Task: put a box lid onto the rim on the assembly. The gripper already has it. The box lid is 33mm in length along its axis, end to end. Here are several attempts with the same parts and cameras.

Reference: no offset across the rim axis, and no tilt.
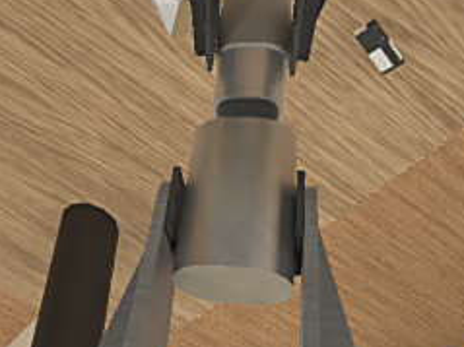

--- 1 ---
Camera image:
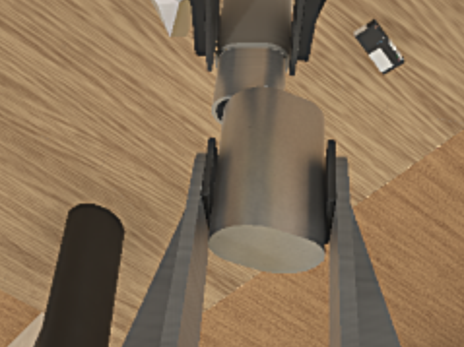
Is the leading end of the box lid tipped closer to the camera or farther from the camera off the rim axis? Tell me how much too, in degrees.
0.0 deg

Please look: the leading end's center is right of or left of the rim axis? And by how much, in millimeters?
Right, 5.9 mm

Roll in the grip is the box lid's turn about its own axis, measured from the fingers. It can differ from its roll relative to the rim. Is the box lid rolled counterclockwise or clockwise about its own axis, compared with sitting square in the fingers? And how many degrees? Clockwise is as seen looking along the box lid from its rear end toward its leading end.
Clockwise, 29.2 deg

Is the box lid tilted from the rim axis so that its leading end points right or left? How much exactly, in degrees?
0.0 deg

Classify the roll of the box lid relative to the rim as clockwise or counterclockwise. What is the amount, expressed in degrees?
Clockwise, 29.2 deg
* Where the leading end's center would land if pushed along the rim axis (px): (273, 115)
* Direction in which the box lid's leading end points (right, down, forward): [0.13, -0.83, 0.54]

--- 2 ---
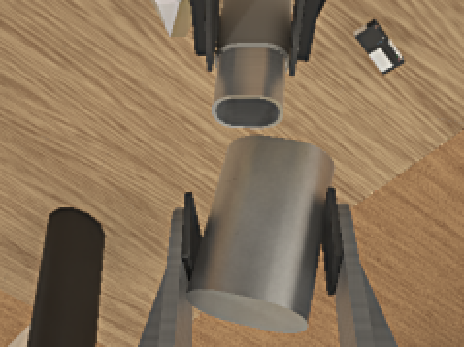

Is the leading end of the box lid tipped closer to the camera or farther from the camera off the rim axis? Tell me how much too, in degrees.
Closer, 3.0 deg

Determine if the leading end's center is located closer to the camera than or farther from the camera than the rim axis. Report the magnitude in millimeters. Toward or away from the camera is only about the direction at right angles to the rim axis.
Closer, 0.7 mm

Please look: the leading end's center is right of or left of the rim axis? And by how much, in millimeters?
Right, 7.8 mm

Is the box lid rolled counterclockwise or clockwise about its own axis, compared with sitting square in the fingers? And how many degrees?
Counterclockwise, 0.5 deg

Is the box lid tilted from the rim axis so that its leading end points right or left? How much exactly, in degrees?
Right, 8.4 deg

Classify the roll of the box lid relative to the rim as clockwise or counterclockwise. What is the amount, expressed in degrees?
0.0 deg
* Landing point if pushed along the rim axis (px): (282, 112)
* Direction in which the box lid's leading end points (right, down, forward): [0.27, -0.84, 0.47]

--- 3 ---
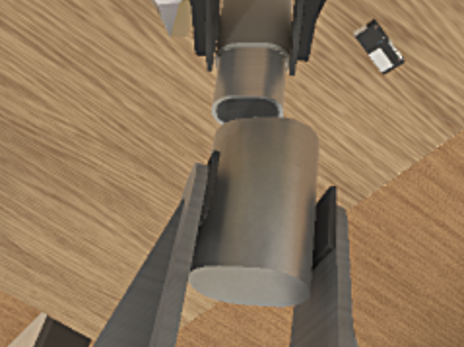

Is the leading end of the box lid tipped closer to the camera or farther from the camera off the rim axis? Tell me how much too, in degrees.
Closer, 0.1 deg

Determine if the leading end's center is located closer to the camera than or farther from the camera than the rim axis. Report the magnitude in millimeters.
Closer, 0.7 mm

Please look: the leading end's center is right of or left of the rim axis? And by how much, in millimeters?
Right, 4.6 mm

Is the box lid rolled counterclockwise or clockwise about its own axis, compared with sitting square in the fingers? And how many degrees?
Counterclockwise, 29.9 deg

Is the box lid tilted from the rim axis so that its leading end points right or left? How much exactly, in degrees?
Right, 2.9 deg

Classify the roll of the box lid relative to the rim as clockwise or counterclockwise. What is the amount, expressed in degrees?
Counterclockwise, 9.5 deg
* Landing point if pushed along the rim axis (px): (268, 112)
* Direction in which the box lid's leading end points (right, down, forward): [0.18, -0.83, 0.53]

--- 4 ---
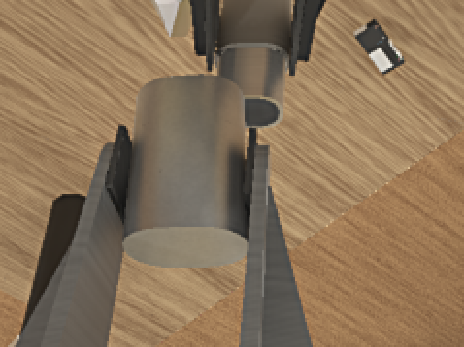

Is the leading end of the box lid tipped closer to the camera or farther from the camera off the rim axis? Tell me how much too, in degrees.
Closer, 1.4 deg

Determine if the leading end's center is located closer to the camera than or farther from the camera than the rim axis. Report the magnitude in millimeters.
Closer, 7.8 mm

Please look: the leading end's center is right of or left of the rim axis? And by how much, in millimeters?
Left, 12.6 mm

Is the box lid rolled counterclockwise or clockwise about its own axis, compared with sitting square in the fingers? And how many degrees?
Clockwise, 0.1 deg

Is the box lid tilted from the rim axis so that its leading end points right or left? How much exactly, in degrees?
Left, 5.6 deg

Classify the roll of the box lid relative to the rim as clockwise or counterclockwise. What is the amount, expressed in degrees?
0.0 deg
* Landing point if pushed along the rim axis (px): (193, 83)
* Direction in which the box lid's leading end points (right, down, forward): [0.03, -0.85, 0.52]

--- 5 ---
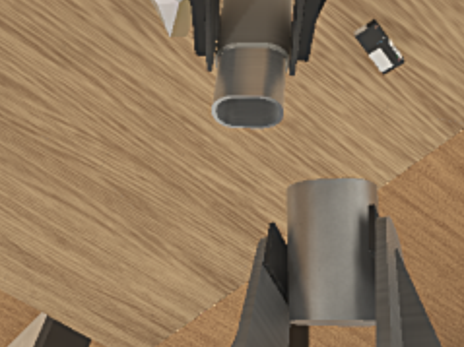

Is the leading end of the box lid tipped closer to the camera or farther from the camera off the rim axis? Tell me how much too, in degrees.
Closer, 14.4 deg

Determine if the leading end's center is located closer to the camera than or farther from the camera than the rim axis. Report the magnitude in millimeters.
Farther, 27.2 mm

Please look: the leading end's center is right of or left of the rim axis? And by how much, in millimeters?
Right, 20.3 mm

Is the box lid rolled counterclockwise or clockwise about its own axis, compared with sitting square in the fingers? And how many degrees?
Clockwise, 16.4 deg

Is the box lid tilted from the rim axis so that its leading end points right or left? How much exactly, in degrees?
Left, 3.2 deg

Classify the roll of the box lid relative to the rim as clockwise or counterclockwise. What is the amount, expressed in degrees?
Counterclockwise, 4.7 deg
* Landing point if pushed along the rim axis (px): (330, 180)
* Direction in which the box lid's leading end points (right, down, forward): [0.04, -0.95, 0.32]

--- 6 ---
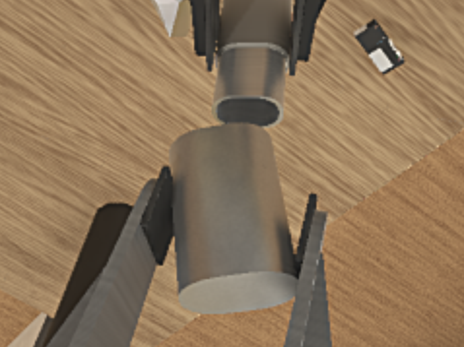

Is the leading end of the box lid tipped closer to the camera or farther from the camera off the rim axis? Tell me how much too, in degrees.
Farther, 1.8 deg

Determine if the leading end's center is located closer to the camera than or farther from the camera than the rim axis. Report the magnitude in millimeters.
Farther, 0.7 mm

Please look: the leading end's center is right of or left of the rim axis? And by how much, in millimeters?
Left, 5.1 mm

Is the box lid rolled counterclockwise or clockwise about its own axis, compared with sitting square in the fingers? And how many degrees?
Counterclockwise, 2.7 deg

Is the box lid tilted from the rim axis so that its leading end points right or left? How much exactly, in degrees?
Left, 11.3 deg

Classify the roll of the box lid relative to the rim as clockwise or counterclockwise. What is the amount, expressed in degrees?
Counterclockwise, 2.6 deg
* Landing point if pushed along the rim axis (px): (224, 112)
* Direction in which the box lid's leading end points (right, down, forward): [-0.07, -0.82, 0.57]

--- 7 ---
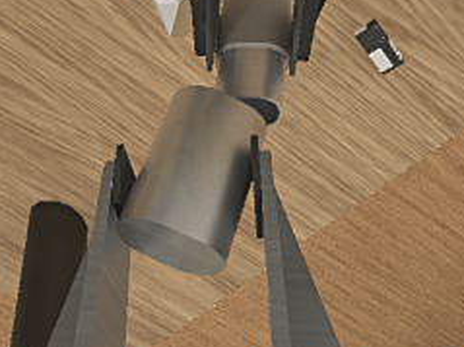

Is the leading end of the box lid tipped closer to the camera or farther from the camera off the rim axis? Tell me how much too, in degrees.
Closer, 1.2 deg

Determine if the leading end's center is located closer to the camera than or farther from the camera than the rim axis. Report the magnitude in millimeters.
Closer, 0.6 mm

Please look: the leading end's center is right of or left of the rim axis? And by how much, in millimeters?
Left, 6.3 mm

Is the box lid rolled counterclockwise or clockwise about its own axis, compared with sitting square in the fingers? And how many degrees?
Clockwise, 28.7 deg

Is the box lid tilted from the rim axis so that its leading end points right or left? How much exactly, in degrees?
Right, 10.9 deg

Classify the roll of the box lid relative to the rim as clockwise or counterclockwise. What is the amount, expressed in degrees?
Clockwise, 28.7 deg
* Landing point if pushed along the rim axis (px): (219, 108)
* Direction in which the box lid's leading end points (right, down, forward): [0.31, -0.81, 0.49]
